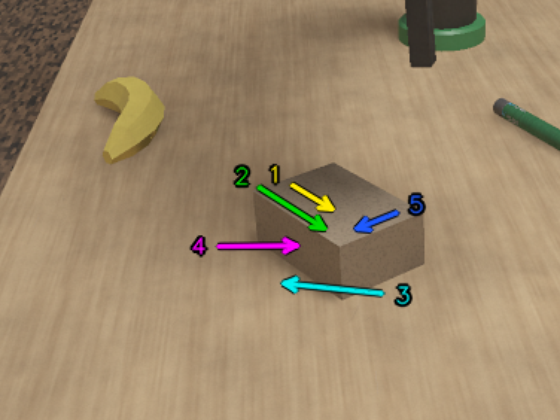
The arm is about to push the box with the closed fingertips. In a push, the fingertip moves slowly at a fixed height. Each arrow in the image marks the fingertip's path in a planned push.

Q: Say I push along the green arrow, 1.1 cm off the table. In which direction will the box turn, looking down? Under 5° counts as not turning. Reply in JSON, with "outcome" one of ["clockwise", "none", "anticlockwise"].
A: {"outcome": "none"}
